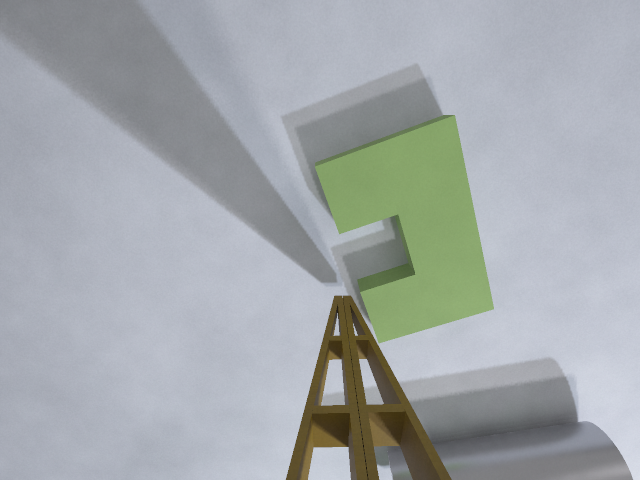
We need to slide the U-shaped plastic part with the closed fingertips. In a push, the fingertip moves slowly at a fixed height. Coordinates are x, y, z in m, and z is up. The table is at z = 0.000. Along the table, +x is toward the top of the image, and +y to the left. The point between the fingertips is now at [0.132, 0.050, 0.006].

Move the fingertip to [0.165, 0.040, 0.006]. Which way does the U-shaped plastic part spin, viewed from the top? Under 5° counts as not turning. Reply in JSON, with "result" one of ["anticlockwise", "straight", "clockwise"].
{"result": "straight"}
